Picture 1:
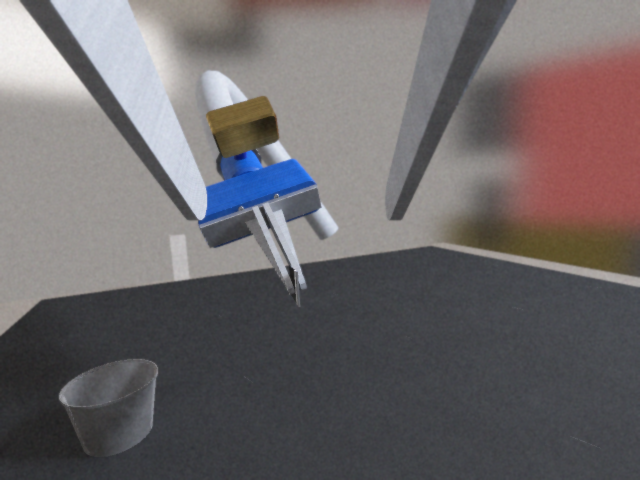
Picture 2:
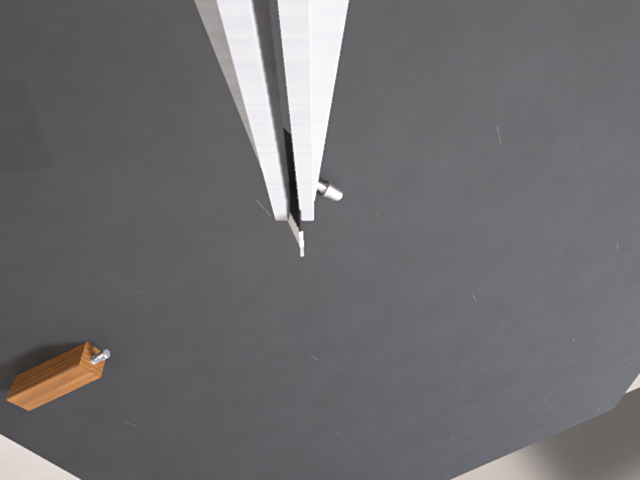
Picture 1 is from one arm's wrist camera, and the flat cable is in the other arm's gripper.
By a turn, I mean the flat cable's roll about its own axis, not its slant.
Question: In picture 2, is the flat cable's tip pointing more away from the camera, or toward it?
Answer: away
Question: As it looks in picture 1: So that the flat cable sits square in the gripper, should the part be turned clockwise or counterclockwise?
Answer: counterclockwise
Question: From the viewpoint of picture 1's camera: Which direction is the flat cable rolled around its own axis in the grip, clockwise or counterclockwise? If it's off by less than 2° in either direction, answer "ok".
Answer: clockwise
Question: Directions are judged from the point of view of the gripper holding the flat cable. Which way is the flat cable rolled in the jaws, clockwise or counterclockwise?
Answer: counterclockwise
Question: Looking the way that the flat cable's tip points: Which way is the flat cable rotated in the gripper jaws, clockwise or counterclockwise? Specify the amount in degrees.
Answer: 16° counterclockwise
